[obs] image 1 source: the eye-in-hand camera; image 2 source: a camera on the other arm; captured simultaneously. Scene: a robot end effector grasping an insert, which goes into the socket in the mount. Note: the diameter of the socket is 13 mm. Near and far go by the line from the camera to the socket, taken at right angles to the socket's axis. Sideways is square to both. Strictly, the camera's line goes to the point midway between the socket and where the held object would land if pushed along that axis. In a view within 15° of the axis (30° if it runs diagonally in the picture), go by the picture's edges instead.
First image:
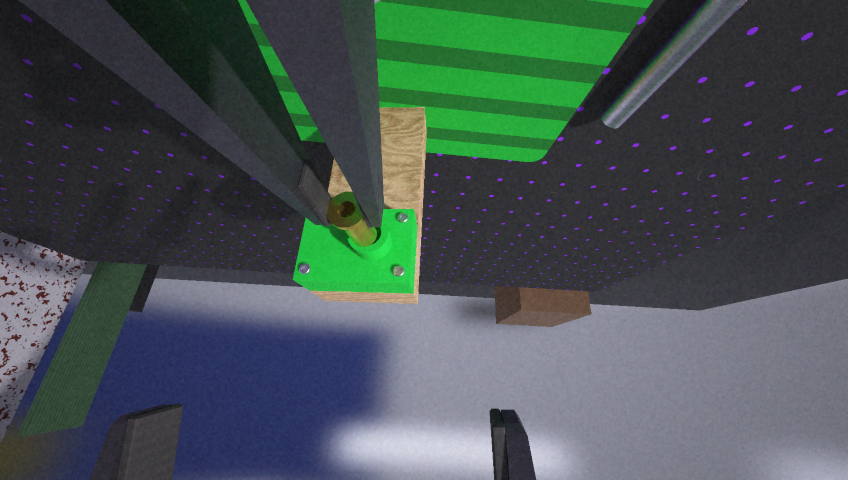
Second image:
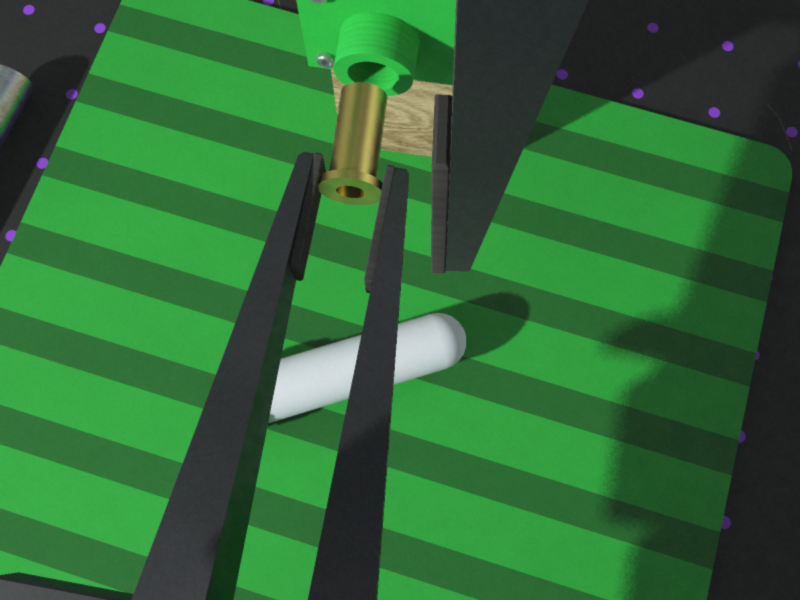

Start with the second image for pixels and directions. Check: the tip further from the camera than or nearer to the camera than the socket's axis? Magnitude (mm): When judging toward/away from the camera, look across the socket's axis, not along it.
4.6 mm nearer
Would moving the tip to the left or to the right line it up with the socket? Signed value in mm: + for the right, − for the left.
1.4
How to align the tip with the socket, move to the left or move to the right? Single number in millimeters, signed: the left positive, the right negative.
-1.4
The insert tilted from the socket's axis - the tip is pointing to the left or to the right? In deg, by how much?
2° left
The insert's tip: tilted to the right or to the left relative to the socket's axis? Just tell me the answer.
left
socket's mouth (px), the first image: [367, 232]
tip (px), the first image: [364, 235]
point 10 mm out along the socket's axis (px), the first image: [362, 223]
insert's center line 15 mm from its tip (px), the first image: [354, 220]
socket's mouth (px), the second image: [373, 75]
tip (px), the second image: [364, 94]
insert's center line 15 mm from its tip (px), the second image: [356, 151]
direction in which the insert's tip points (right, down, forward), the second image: [0.11, -0.95, 0.28]
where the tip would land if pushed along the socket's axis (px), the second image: [369, 65]
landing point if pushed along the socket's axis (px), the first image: [368, 242]
